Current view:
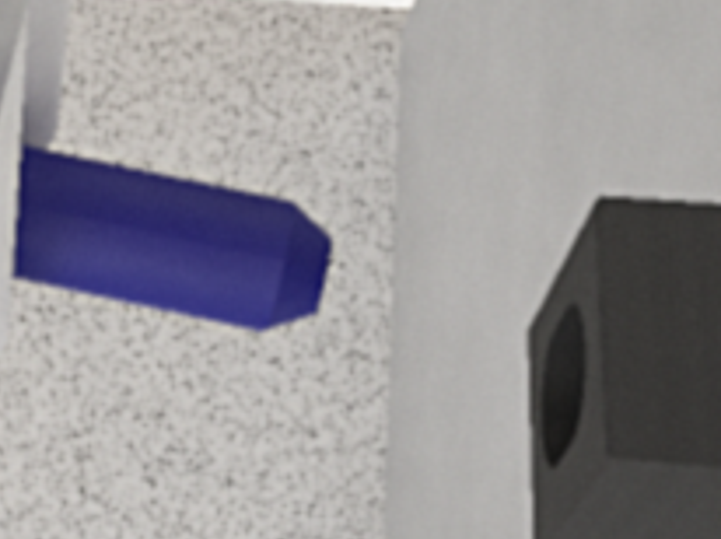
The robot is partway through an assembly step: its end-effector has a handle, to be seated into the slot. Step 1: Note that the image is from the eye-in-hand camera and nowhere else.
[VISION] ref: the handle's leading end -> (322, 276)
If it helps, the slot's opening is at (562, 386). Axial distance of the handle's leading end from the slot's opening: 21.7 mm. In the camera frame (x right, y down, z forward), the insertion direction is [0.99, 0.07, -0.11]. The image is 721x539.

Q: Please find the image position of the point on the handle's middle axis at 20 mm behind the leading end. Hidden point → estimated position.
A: (95, 228)
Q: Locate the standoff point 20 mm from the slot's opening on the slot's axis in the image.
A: (330, 369)
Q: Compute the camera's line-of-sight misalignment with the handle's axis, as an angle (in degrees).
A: 85°
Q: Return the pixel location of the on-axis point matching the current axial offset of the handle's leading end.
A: (311, 367)
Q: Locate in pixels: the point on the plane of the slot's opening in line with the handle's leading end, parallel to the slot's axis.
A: (580, 295)
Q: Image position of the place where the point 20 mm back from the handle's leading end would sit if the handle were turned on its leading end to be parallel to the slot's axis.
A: (90, 260)
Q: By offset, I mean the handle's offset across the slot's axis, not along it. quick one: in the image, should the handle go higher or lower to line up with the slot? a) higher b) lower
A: b
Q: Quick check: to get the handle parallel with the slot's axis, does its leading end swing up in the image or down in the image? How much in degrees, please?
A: up, 8°
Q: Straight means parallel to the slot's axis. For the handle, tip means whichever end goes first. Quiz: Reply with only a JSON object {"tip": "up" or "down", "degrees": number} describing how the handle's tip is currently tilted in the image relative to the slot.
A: {"tip": "down", "degrees": 8}
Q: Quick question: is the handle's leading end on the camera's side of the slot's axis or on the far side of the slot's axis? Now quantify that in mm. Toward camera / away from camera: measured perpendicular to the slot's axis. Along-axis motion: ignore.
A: camera's side, 5.2 mm
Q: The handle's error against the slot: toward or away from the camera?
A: Toward
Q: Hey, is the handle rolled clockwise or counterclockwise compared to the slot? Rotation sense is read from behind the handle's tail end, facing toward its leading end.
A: clockwise
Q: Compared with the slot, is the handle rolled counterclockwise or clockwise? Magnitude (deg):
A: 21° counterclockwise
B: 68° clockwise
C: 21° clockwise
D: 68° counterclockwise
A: C
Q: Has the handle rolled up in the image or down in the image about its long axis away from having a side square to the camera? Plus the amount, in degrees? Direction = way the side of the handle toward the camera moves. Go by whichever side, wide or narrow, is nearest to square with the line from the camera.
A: up, 5°
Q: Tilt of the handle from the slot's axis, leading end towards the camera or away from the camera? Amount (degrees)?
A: away, 1°
